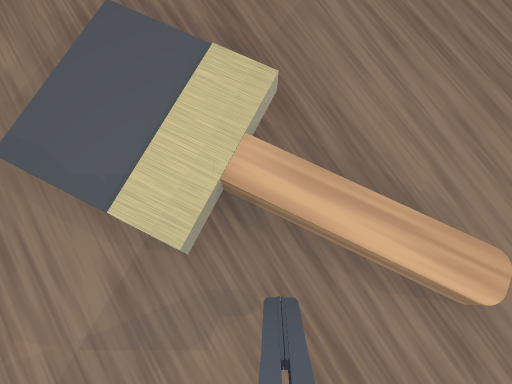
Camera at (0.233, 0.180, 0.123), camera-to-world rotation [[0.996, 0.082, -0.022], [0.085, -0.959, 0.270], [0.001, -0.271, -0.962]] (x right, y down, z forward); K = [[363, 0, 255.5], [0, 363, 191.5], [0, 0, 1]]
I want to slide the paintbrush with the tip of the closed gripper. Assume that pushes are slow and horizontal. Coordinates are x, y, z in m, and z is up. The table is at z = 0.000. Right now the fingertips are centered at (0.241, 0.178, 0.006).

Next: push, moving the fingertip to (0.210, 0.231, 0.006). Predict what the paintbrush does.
It slides along with almost no turn.

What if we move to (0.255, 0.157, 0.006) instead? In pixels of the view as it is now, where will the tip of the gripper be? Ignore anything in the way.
(325, 383)
